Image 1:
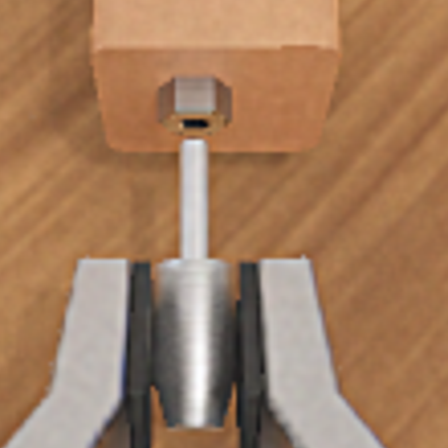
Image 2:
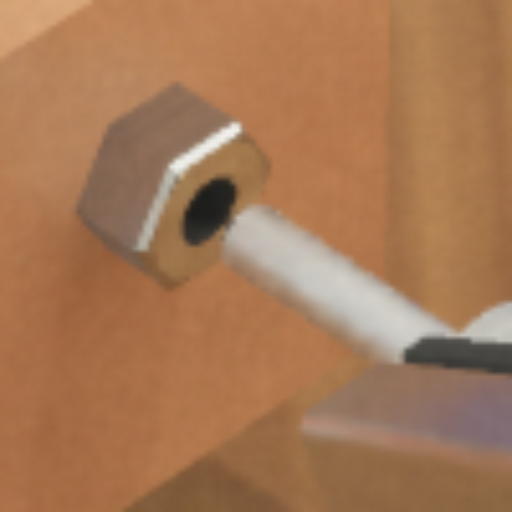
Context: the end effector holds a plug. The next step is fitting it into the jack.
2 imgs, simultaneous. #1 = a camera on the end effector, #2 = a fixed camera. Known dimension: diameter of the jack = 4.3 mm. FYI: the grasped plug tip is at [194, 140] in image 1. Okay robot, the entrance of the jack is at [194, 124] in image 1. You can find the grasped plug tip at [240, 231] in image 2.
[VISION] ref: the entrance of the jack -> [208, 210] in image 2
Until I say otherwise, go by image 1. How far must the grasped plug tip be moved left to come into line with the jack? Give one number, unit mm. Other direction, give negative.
0.0
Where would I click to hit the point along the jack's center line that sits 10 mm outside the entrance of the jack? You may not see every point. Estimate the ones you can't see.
[194, 193]
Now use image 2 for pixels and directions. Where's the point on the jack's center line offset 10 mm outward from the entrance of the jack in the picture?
[339, 297]
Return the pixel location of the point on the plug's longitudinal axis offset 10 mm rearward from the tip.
[371, 319]
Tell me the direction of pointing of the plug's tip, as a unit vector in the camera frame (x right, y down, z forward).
[-0.69, -0.49, 0.52]
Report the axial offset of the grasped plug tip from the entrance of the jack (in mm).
2.4 mm
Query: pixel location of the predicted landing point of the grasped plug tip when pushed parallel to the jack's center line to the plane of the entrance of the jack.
[209, 210]
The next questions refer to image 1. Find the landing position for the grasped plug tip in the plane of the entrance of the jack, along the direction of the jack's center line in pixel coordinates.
[194, 124]
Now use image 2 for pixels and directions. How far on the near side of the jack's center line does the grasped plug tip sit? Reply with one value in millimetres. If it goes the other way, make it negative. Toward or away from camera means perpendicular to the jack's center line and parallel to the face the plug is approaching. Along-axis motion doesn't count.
-0.1
